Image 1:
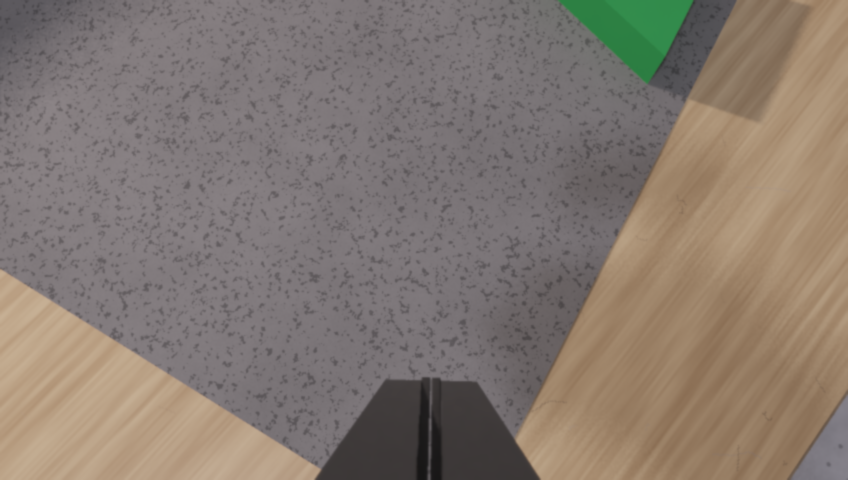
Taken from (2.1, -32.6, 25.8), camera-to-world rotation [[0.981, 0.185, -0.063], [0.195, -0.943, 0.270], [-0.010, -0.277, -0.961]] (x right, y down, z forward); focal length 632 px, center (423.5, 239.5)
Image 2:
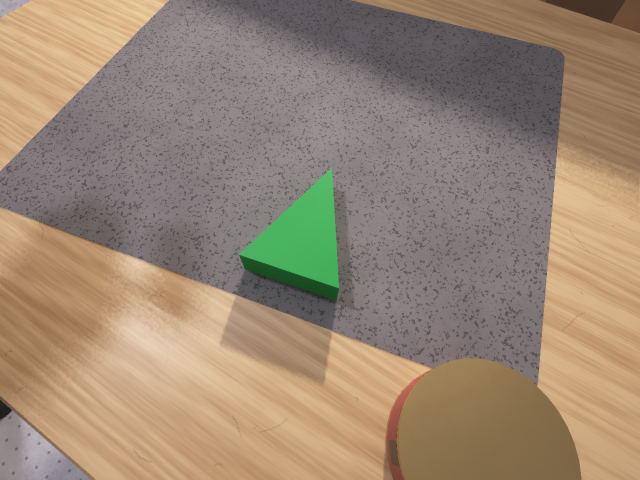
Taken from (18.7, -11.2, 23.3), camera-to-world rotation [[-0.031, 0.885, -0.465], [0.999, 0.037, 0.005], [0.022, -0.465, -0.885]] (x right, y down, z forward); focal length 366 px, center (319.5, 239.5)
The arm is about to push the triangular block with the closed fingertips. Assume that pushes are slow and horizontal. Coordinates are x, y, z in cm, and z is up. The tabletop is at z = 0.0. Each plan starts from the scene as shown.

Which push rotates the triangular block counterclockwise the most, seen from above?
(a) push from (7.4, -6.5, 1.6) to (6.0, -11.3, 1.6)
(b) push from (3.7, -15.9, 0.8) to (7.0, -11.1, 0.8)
(a)

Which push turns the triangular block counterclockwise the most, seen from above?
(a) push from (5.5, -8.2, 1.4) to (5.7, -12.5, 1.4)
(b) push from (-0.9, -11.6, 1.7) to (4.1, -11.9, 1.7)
(a)

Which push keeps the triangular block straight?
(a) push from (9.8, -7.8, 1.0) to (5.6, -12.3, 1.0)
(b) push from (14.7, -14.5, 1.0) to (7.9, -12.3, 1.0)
(b)

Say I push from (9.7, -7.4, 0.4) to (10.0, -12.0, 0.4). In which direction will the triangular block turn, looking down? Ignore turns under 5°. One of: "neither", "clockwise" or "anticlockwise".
clockwise

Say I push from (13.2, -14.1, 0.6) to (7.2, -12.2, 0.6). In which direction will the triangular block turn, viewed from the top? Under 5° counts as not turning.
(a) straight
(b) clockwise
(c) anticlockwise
a

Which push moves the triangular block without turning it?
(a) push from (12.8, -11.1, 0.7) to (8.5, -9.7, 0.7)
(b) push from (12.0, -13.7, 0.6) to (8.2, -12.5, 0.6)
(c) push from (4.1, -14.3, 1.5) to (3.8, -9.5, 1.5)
(b)

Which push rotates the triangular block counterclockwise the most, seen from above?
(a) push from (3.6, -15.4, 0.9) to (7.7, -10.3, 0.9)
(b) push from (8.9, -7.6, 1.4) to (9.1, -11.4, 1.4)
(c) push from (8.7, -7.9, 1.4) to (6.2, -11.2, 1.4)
(c)
